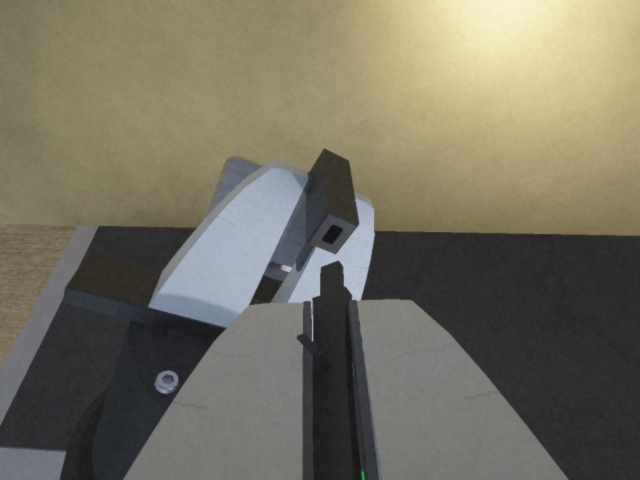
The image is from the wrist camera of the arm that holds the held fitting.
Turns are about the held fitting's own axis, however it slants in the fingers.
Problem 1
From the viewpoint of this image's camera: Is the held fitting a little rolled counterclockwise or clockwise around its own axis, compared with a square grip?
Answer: counterclockwise
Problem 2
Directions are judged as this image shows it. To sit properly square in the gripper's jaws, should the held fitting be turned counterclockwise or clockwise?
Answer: clockwise
